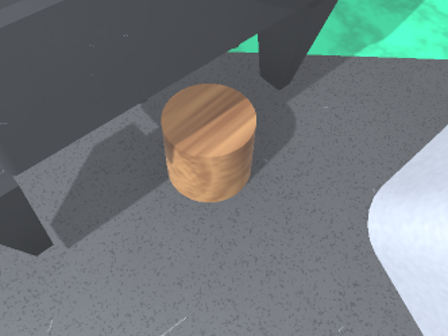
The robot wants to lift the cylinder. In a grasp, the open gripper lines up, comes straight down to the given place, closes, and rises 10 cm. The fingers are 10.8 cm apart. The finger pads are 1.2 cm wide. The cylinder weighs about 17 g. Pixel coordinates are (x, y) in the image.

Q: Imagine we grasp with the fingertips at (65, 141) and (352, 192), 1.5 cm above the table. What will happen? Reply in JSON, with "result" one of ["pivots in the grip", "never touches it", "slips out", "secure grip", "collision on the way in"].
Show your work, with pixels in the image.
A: Way in: clear.
The fingers overlap it by 1.5 cm from their tips.
Width at the pads: 3.2 cm
Once gripped, the pads press on it about 5° from head-on.
Weight: about 17 g
Center of mass: (209, 143), 1.1 cm horizontally from the middle of where it's gripped
The pads can hold that.
Answer: {"result": "secure grip"}
